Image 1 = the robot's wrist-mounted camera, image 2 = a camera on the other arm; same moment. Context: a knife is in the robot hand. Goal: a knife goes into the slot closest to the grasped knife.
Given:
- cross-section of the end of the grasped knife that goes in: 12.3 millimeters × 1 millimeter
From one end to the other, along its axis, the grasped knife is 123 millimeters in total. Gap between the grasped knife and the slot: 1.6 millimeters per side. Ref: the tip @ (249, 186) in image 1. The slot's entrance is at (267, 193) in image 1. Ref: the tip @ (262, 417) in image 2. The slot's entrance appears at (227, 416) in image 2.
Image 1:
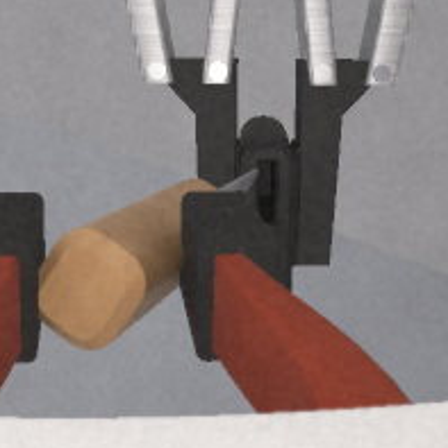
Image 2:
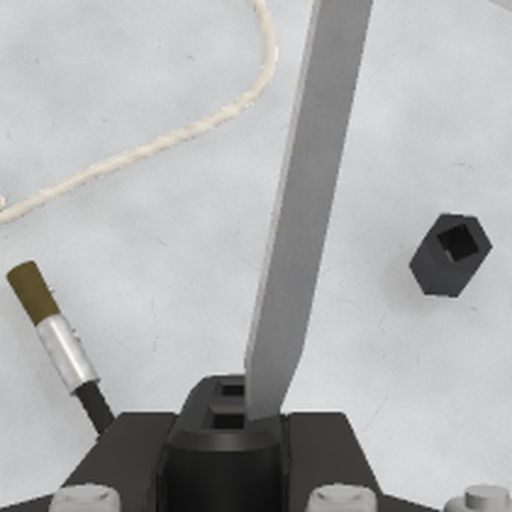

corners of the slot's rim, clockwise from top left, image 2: (214, 406), (245, 406), (242, 428), (207, 428)
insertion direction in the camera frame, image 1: [0.13, -0.09, 0.99]
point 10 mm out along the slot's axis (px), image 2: (227, 339)
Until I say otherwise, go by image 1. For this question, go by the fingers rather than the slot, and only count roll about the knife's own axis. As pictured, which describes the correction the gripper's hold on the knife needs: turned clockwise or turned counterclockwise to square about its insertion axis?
It needs to be turned counterclockwise.
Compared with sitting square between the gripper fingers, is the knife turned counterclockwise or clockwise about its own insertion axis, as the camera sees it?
Clockwise
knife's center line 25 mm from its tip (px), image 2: (300, 223)
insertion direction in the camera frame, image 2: [0.00, 1.00, 0.07]
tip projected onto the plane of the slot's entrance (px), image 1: (249, 185)
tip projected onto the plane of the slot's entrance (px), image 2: (262, 419)
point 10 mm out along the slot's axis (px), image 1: (268, 202)
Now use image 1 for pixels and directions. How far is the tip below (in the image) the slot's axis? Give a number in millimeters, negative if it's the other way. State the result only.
-2
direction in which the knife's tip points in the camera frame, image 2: [-0.19, 0.97, 0.15]
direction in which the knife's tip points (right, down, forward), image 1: [0.31, -0.01, 0.95]
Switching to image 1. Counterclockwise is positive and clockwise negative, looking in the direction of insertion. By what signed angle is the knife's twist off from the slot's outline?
-31.7°
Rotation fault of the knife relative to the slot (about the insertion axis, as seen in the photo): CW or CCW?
CW
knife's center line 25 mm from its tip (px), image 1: (229, 198)
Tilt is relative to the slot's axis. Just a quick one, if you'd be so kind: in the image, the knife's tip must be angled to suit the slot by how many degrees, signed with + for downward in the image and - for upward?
-4.6°
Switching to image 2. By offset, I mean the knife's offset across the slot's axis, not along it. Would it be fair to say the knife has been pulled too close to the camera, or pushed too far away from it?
pulled
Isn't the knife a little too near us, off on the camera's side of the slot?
Yes
